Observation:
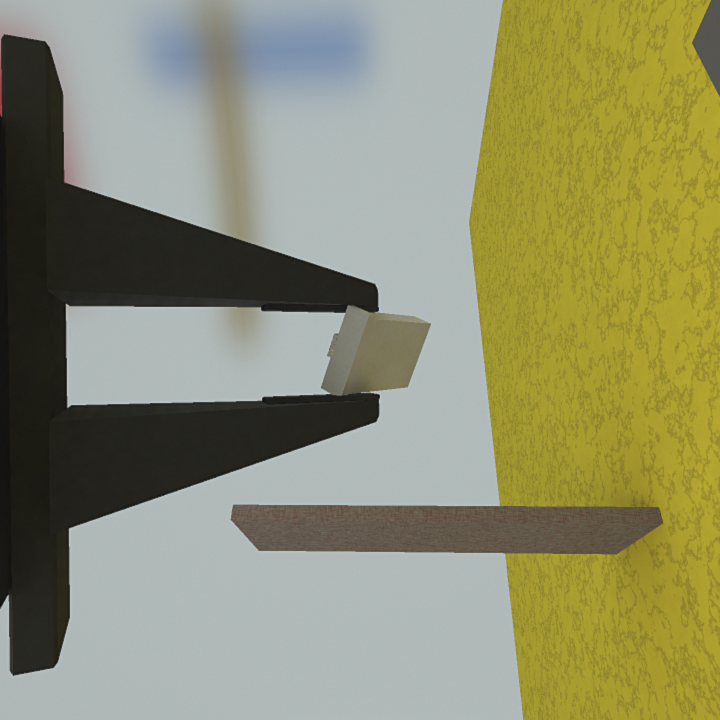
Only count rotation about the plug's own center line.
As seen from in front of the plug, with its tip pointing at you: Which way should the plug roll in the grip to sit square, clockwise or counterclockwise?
Clockwise
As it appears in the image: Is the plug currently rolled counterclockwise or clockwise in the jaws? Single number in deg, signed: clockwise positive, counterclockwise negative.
23
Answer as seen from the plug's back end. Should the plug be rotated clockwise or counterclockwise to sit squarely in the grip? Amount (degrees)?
Counterclockwise, 23°
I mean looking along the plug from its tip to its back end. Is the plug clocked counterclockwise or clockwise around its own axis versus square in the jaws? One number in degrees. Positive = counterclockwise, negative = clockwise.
23
